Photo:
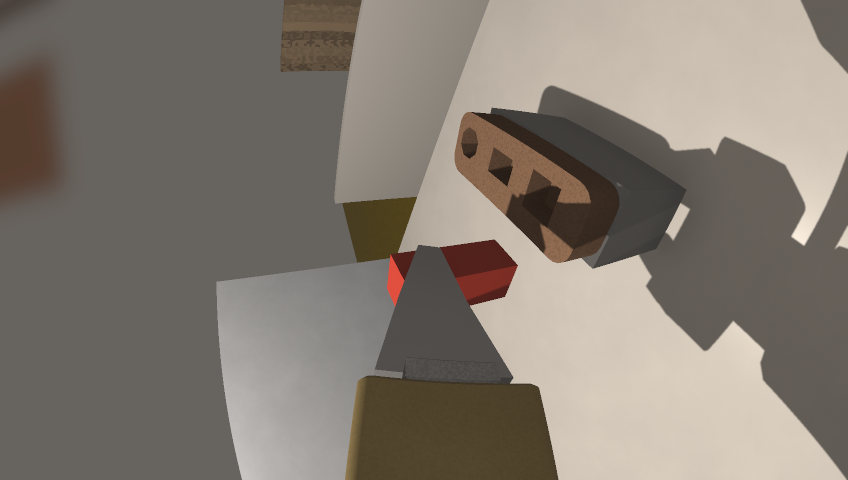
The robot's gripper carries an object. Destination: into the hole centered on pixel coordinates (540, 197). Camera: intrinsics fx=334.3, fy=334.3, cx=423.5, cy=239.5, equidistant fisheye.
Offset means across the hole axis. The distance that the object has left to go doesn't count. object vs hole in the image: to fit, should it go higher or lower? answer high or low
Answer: high
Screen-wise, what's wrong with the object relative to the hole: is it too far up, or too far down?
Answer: It's too far down on the screen.
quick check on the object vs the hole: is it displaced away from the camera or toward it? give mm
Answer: away from the camera, 16.7 mm
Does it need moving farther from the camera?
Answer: No.
